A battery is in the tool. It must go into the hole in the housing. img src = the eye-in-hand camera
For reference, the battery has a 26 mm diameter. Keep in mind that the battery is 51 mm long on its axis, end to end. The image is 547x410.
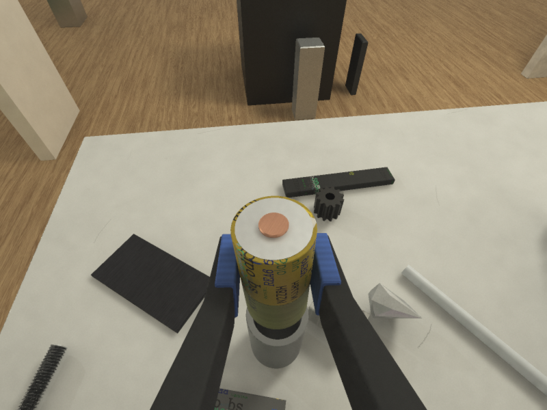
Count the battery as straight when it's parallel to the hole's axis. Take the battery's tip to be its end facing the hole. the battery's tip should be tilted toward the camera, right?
no

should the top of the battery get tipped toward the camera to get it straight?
yes

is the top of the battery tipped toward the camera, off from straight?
no

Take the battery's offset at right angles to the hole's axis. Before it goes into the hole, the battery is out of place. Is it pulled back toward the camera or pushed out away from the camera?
Pulled back

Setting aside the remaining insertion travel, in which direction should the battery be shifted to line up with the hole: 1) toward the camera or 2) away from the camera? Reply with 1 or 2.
2

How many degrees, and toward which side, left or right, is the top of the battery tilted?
2.0 degrees, left
